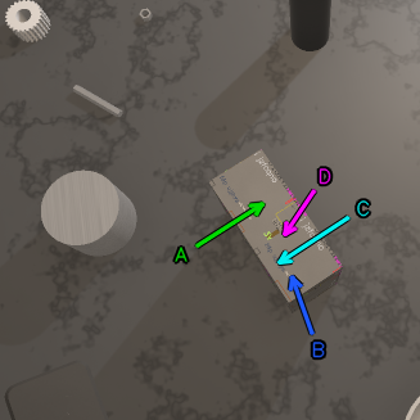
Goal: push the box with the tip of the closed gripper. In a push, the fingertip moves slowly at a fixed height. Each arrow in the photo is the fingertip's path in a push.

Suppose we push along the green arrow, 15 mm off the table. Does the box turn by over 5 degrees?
Yes.
